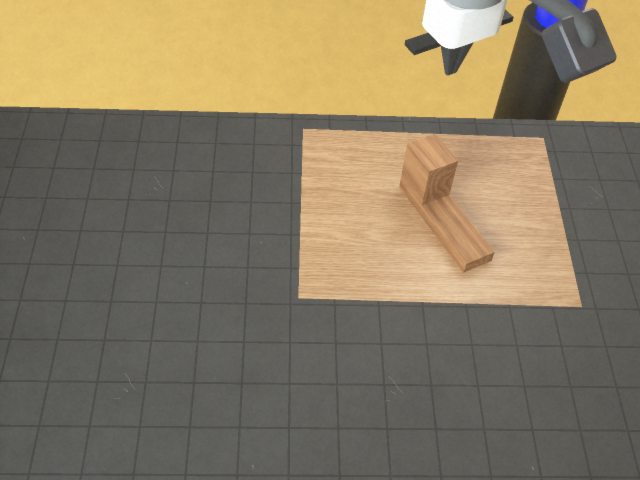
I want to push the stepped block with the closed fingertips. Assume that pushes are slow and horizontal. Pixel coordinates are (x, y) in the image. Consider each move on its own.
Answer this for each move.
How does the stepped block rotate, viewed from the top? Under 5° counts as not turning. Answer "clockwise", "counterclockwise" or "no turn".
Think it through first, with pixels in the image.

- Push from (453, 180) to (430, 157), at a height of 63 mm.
Center of mass: (436, 192)
The line of the push goes through the center of mass.
That leaves almost no lever to turn it.
Answer: no turn

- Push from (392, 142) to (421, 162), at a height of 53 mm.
Center of mass: (436, 192)
Looking along the push, its line passes 1 mm left of the center of mass.
That leaves almost no lever to turn it.
Answer: no turn

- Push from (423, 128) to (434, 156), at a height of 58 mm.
Center of mass: (436, 192)
The line of the push goes through the center of mass.
That leaves almost no lever to turn it.
Answer: no turn
